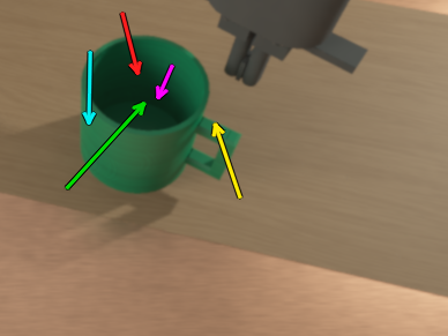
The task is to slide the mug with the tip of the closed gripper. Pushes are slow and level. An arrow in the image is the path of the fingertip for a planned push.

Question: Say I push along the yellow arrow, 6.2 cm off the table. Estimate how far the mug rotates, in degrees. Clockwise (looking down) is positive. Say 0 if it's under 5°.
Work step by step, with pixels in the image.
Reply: The push goes from [239, 197] to [215, 124].
In the image, it goes mostly up.
The center of mass is at [145, 125]. Projected to the push's height, it's at [150, 100].
The push's line passes right of the center of mass.
Pushing up, right of the center of mass, turns it counterclockwise.
Answer: -19
